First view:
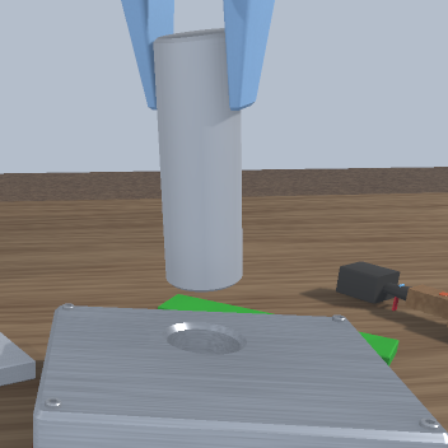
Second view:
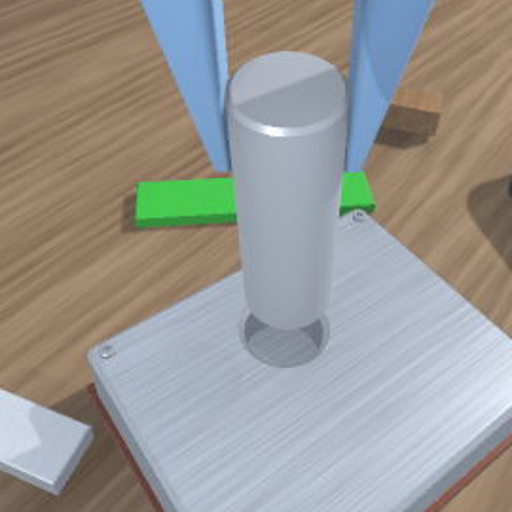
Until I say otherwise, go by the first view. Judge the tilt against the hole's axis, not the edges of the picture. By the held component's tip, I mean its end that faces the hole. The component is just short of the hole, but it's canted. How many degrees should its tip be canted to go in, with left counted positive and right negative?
+7°
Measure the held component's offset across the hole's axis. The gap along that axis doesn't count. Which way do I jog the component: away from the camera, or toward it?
away
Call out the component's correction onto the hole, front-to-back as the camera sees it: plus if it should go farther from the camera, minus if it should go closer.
+3.8 mm
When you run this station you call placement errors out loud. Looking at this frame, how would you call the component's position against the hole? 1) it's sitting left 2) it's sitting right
1
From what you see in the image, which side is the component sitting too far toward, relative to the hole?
The left
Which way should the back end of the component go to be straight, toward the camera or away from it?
Away from the camera, by 6°.
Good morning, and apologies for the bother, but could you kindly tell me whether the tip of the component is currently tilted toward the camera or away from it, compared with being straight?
Away
